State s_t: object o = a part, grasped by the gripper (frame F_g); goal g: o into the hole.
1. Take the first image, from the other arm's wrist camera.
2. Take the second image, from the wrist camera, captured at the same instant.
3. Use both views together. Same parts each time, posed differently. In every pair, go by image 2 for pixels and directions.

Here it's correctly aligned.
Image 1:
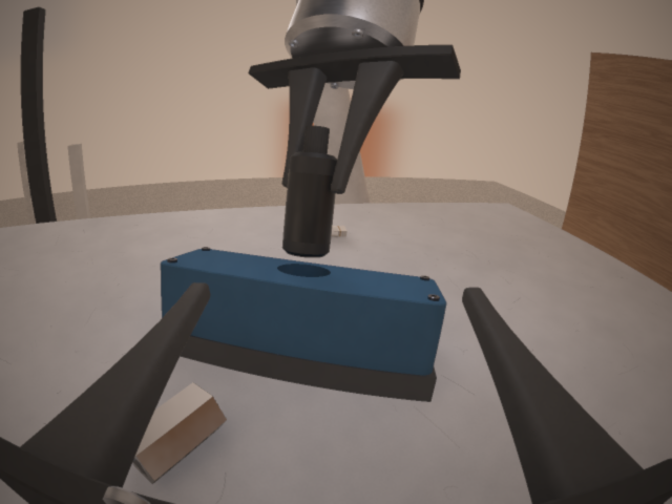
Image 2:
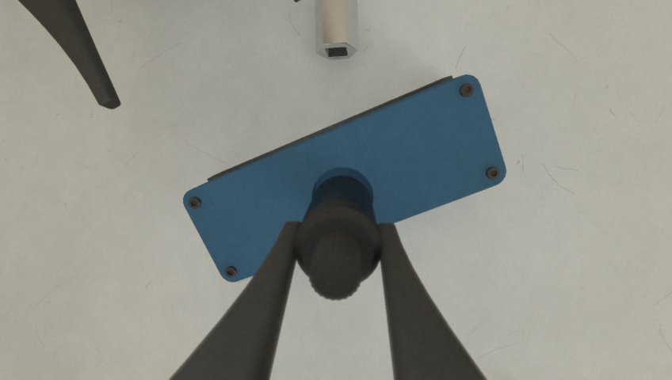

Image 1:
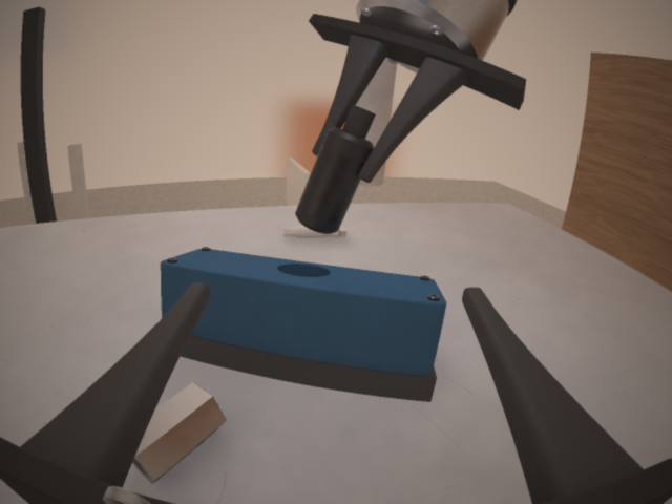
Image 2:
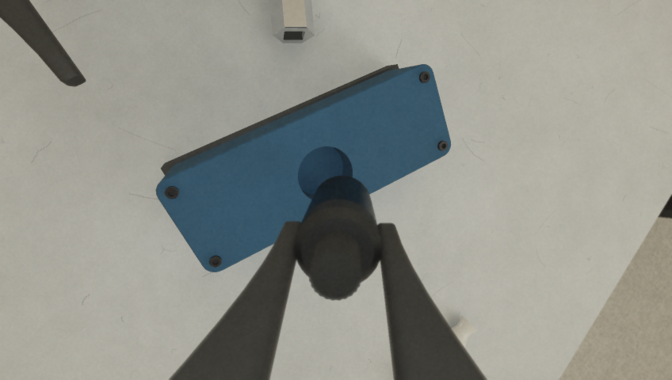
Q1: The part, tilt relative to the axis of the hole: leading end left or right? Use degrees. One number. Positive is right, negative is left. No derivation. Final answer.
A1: +21
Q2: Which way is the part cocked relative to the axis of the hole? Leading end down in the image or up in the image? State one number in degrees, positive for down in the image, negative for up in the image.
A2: +2
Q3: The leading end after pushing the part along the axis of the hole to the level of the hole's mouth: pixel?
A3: (326, 189)
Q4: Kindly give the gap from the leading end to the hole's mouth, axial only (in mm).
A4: 20

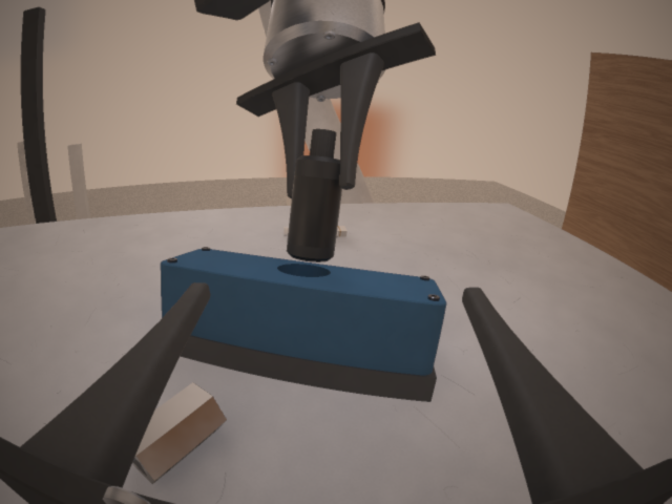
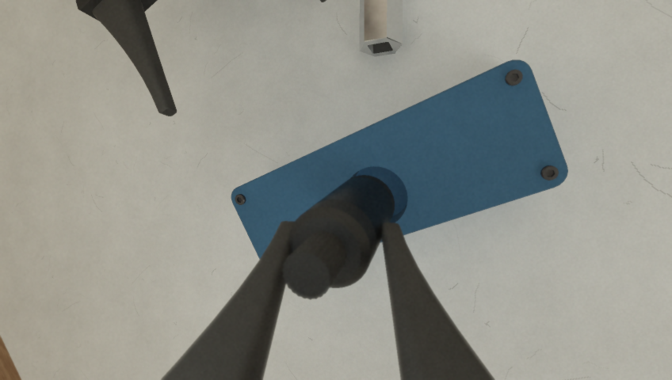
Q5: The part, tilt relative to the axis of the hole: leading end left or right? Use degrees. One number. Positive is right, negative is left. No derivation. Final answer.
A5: +1
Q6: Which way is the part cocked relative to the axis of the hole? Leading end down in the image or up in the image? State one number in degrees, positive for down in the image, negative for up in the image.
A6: -1
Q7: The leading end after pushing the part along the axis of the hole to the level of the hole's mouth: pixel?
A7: (369, 198)
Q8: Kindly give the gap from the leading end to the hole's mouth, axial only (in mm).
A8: 6

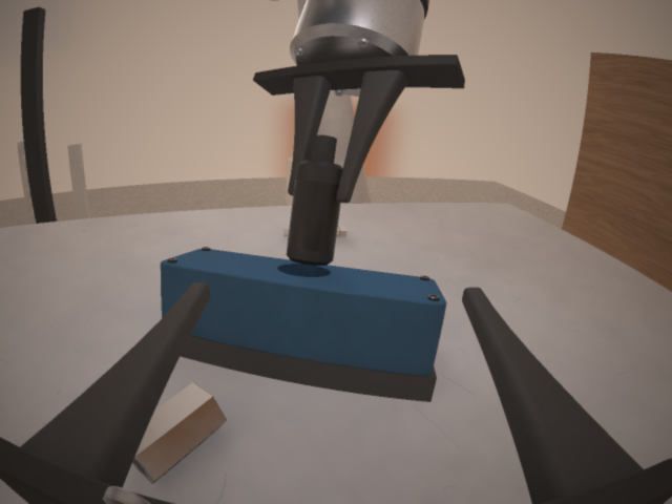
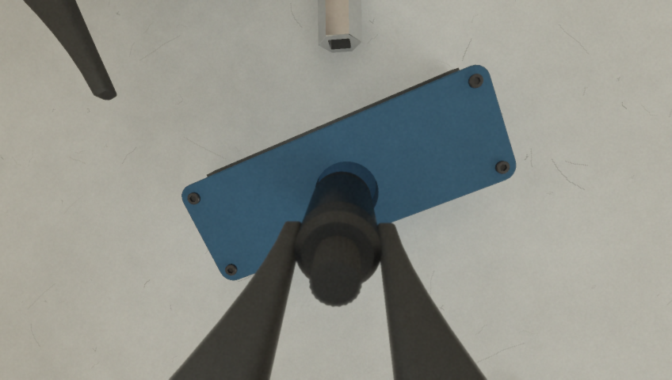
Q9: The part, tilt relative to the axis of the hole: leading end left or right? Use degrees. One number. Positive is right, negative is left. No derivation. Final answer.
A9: 0
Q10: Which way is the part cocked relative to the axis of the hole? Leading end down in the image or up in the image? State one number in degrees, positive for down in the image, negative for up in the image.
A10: -3
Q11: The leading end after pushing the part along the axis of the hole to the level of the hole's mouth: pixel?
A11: (342, 195)
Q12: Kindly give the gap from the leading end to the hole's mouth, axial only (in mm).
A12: 4
